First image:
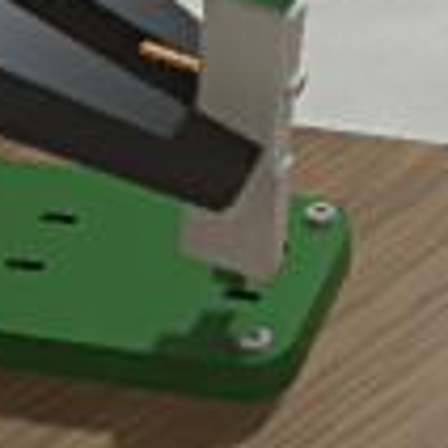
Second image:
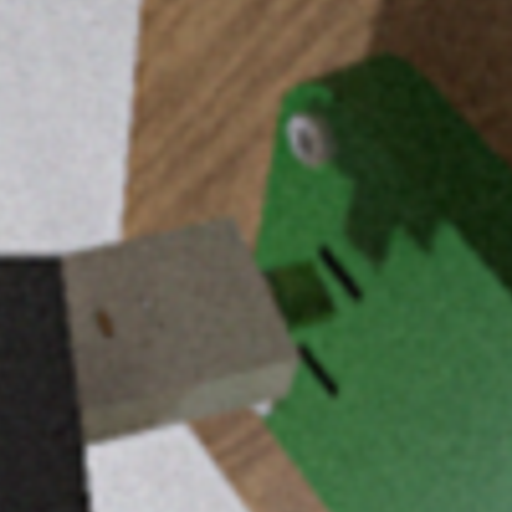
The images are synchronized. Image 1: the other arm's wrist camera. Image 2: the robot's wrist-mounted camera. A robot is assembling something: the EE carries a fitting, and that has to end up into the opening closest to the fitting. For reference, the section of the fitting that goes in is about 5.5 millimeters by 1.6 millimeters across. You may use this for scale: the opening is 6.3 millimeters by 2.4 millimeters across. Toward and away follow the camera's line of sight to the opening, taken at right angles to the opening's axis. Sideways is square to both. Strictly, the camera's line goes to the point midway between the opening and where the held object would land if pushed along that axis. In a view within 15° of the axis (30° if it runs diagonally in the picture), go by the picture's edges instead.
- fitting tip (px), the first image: (229, 284)
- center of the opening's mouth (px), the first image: (241, 295)
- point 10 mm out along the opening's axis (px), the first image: (236, 243)
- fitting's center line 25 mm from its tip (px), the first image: (240, 157)
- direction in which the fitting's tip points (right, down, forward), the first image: [-0.18, 0.73, 0.66]
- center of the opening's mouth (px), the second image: (340, 273)
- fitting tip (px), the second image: (323, 289)
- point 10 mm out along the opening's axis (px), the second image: (239, 319)
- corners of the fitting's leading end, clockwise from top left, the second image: (312, 257), (338, 310), (334, 321), (308, 268)
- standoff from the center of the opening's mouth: 3 mm
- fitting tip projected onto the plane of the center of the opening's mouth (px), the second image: (351, 276)
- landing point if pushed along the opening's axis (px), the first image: (230, 298)
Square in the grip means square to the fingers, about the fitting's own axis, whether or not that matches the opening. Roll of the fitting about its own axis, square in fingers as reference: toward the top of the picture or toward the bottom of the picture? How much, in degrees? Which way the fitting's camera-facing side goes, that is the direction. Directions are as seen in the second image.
Hard to tell from this view: somewhere between 20.0° up and 12.0° down. I'd look again from closer, or from another side.
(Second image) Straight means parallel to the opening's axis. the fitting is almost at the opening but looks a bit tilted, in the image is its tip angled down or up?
its tip is angled down.
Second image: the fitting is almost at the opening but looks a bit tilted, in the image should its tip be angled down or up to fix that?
its tip should be angled up.
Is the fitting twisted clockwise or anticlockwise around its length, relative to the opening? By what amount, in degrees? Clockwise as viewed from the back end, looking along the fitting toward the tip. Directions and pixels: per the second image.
Hard to tell from this view: somewhere between 20.0° clockwise and 13.0° anticlockwise. I'd look again from closer, or from another side.
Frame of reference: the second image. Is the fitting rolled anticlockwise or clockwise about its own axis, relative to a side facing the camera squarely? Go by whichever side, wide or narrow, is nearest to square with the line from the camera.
anticlockwise
